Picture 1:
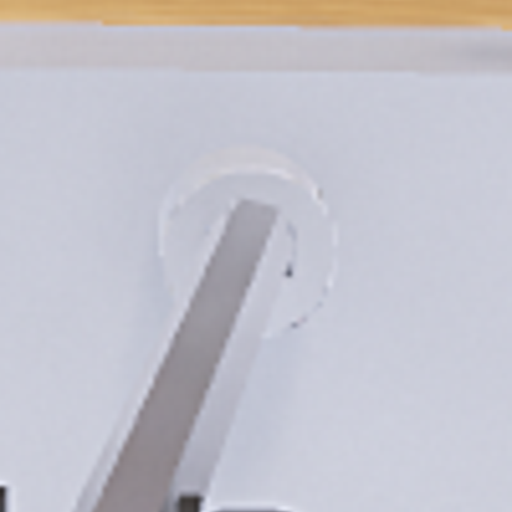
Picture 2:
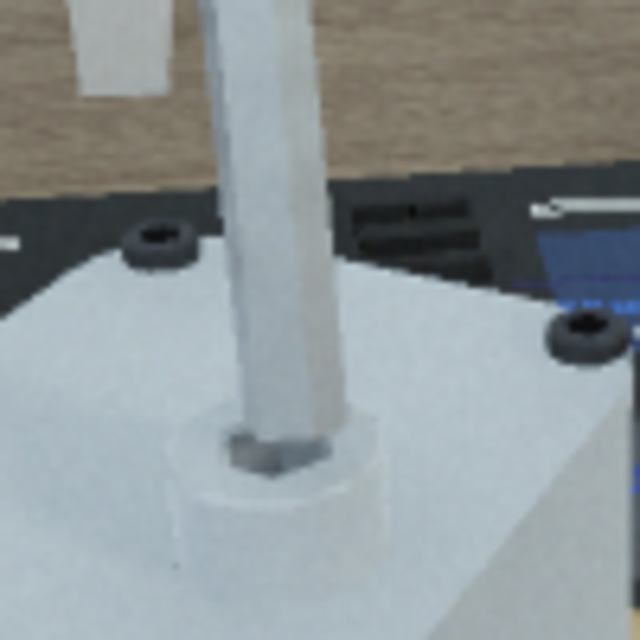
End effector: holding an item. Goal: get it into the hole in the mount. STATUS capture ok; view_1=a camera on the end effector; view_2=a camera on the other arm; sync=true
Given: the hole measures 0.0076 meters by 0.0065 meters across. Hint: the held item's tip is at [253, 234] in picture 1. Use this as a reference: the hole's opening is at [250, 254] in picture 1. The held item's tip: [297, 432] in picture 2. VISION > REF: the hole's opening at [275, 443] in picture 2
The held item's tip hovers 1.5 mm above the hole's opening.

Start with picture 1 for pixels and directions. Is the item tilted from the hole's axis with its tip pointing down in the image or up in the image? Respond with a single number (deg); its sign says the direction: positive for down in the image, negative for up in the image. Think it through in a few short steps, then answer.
Tip at [253, 234]
30 mm back along its center line: [179, 412]
If it were straight, that would be at [288, 345]
The difference has a component of 70.2 px down in the image
At about 14.94 px/mm, that's 70.2 / 14.94 = 4.7 mm
Its rear end leans asin(4.7 / 30) = 9° that way, so its tip points up in the image
Answer: -9
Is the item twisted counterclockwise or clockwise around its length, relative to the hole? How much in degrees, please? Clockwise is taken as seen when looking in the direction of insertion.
Counterclockwise, 20 degrees
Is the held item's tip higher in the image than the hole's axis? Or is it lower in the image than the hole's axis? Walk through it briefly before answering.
Tip at [253, 234], hole at [250, 254]
Gap along the axis ≈ 1.5 mm
Pushed straight in, it lands at [252, 230]
Its miss has a component of 23.6 px up in the image
Scale that way ≈ 11.97 px/mm
Offset = 23.6 / 11.97 = 2.0 mm
Answer: Higher
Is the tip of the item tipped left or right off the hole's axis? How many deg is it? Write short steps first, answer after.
Tip at [253, 234]
30 mm back along its center line: [179, 412]
If it were straight, that would be at [288, 345]
The difference has a component of 107.9 px left
At about 15.38 px/mm, that's 107.9 / 15.38 = 7.0 mm
Its rear end leans asin(7.0 / 30) = 13° that way, so its tip points right
Answer: Right, 13 degrees
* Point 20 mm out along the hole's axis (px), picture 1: [270, 324]
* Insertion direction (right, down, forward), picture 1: [-0.07, -0.12, 0.99]
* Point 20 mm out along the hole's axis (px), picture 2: [249, 174]
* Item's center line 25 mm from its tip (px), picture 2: [260, 57]
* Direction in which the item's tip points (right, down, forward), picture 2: [0.05, 0.96, 0.26]
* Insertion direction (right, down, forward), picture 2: [-0.03, 0.85, 0.52]
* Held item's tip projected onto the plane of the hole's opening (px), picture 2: [299, 450]
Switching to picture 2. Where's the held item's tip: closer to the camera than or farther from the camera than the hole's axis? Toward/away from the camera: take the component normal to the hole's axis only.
Closer
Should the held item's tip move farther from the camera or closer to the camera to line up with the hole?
Farther
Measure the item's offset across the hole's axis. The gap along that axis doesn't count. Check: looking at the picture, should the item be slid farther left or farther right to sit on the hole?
Farther left
